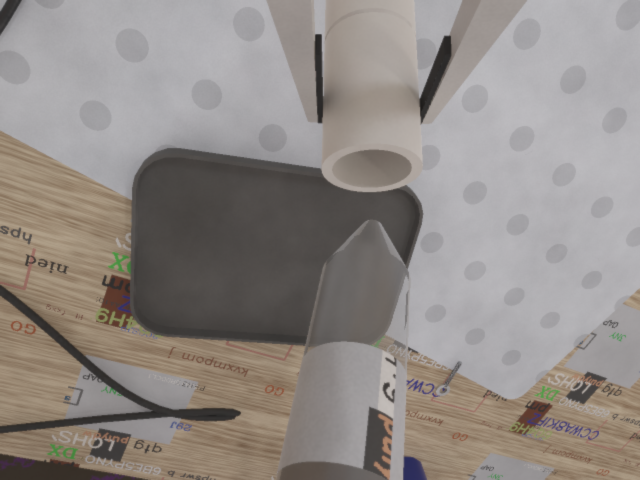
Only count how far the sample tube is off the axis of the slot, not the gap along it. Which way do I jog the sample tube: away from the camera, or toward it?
toward
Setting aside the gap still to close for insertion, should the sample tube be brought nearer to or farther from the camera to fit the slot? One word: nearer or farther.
nearer
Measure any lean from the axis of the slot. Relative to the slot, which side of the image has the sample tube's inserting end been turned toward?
Right
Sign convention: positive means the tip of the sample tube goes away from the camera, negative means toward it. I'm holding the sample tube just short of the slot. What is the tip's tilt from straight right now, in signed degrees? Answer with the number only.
27.7
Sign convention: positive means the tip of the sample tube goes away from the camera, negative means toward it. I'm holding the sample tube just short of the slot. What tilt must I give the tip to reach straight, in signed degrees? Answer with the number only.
-27.7
